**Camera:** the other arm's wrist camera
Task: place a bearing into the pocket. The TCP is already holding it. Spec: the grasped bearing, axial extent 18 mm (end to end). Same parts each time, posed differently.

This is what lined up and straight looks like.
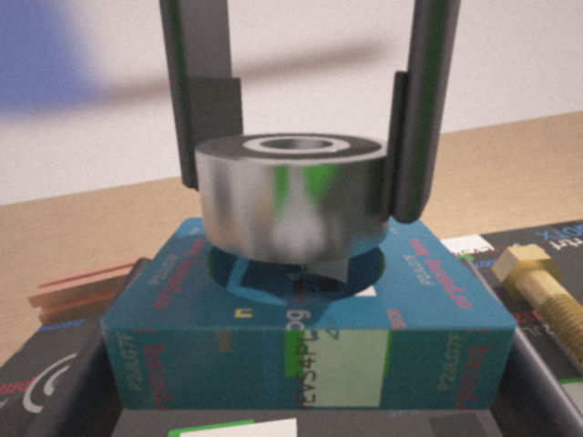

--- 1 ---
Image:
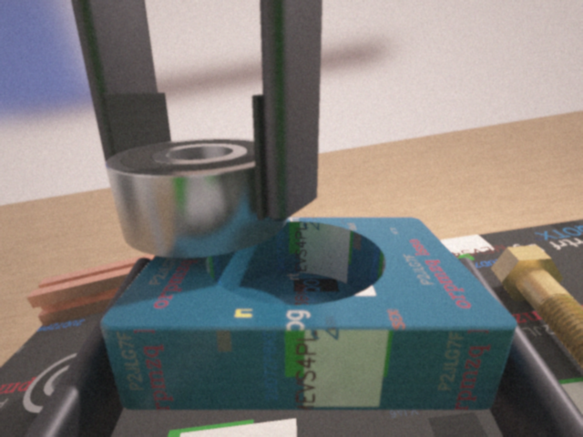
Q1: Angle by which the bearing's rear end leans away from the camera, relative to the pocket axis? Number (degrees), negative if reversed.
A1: -2.0
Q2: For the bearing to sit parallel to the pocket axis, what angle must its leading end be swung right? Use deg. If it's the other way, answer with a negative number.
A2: -1.3
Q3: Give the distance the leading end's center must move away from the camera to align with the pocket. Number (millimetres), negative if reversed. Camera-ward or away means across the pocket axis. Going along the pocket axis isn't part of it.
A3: -14.4
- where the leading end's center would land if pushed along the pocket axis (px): (210, 235)

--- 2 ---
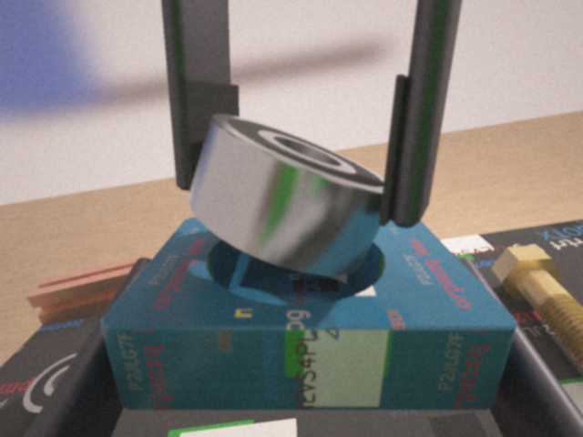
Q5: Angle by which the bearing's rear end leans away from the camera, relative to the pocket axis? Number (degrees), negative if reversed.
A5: 0.3
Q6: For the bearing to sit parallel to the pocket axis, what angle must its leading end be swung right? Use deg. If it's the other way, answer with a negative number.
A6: 21.5
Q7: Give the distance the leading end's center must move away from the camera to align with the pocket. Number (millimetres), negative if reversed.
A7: -0.1
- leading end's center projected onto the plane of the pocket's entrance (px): (279, 253)
